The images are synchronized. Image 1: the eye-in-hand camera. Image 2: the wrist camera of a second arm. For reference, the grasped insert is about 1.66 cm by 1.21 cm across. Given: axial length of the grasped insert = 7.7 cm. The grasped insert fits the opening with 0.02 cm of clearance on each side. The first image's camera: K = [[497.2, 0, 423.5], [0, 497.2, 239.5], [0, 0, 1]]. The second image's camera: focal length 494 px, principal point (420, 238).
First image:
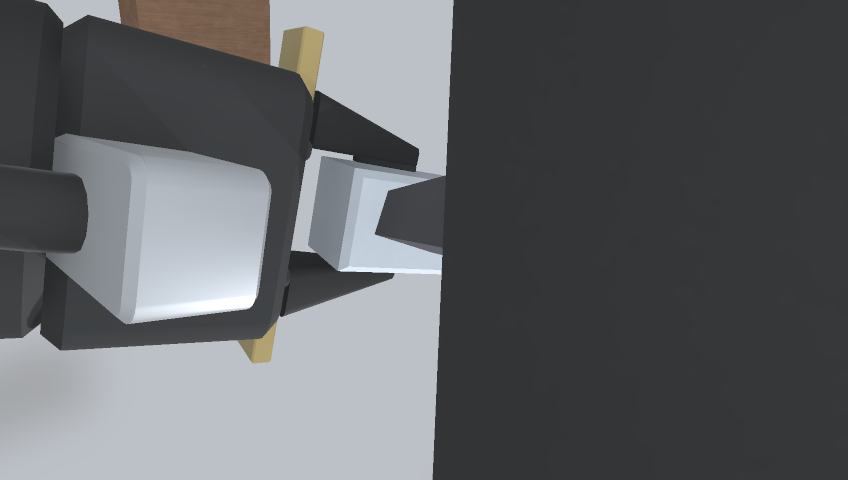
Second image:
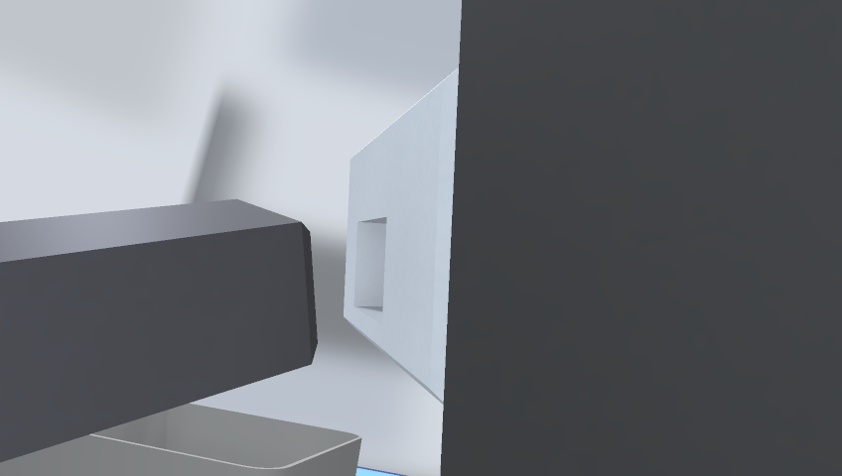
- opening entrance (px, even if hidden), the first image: (432, 216)
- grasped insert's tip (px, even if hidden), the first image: (409, 222)
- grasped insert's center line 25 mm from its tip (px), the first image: (435, 223)
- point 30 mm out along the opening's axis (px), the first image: (493, 242)
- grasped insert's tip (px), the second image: (282, 270)
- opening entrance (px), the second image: (368, 267)
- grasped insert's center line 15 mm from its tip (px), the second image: (95, 305)
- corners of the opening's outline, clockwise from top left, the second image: (357, 222), (386, 216), (382, 325), (353, 306)
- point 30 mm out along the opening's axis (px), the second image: (105, 260)
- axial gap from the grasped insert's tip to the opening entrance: 11.7 mm
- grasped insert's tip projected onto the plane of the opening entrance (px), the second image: (400, 272)
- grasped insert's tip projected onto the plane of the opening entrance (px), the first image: (389, 212)
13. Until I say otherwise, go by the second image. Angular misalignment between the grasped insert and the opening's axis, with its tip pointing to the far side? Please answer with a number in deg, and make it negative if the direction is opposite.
16.6
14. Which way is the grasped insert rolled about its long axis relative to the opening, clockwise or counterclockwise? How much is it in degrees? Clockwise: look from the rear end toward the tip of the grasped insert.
clockwise, 11.0°
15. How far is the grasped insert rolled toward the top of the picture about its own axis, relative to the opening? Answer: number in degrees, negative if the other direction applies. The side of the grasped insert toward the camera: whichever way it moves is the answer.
-11.0
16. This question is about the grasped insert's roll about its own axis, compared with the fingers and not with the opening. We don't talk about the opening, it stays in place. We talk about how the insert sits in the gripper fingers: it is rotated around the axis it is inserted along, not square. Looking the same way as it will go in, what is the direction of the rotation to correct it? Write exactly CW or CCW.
CCW
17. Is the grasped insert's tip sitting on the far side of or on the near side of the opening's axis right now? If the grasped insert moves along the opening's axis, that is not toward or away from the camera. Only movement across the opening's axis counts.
near side
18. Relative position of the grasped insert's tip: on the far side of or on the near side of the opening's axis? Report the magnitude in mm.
near side, 14.8 mm
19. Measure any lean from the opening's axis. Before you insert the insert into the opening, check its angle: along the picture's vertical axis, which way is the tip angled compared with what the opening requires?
Up
